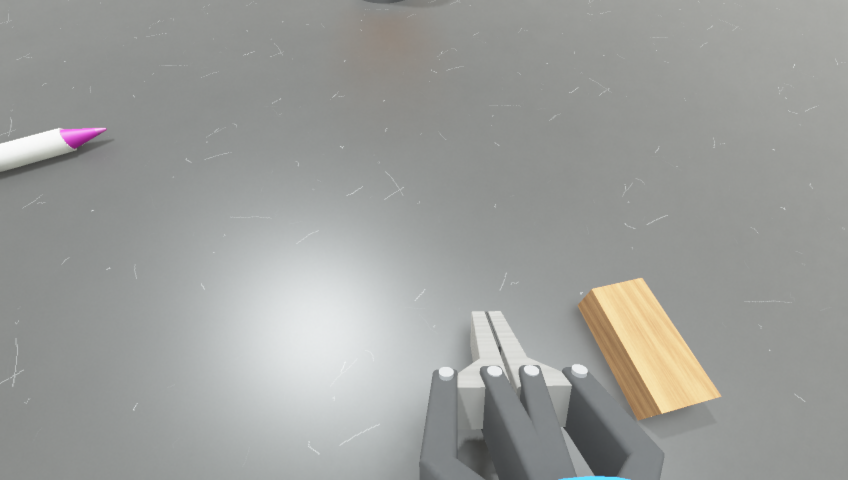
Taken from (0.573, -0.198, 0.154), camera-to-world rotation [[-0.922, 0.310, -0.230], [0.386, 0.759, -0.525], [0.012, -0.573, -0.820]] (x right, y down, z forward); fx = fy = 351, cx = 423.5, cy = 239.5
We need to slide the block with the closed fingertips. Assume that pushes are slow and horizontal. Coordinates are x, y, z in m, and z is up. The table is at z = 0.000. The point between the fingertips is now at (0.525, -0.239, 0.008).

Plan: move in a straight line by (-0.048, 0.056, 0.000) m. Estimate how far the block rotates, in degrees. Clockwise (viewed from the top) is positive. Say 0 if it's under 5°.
-24
